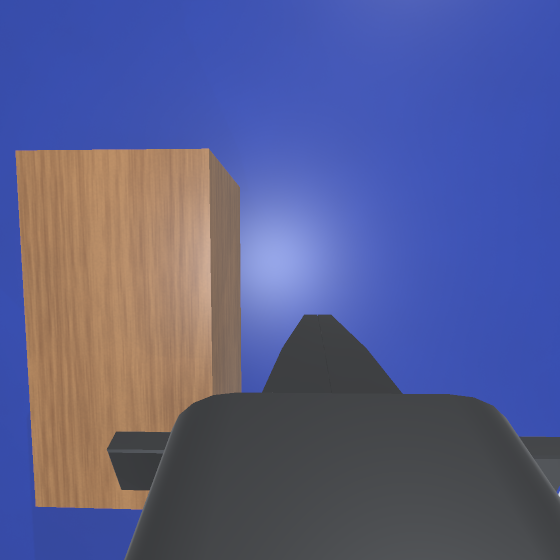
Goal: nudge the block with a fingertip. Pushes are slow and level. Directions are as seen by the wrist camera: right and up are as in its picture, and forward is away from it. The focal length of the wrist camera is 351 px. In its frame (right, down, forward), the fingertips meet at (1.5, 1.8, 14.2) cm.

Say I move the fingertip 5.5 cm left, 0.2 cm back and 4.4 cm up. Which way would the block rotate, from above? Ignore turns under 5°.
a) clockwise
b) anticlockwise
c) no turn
b

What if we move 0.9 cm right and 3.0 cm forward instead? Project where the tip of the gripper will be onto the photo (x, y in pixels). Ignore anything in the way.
(328, 317)

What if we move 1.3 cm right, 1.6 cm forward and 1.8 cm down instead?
(343, 361)

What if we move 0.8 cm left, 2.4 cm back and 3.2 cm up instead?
(300, 238)

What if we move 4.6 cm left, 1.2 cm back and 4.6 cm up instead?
(197, 205)
